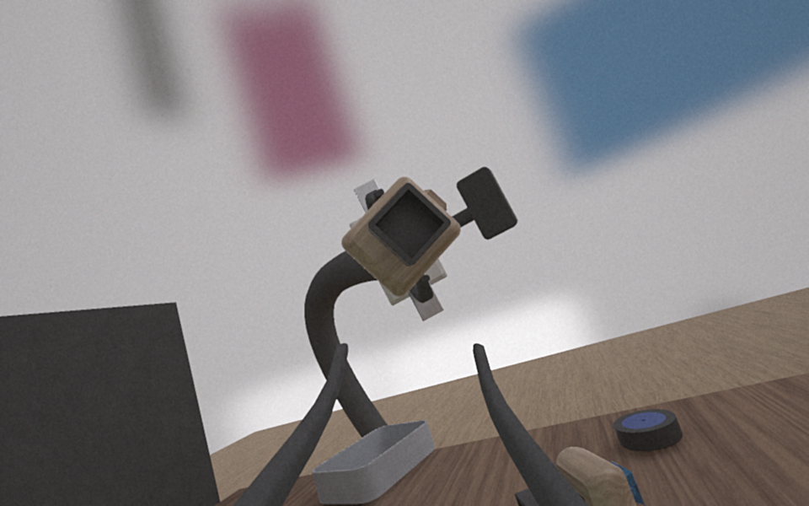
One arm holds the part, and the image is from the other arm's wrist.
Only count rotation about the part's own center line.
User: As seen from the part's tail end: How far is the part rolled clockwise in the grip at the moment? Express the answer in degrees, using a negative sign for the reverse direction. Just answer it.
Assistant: 19
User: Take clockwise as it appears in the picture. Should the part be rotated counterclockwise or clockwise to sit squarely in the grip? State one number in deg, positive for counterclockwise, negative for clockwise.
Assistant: -19
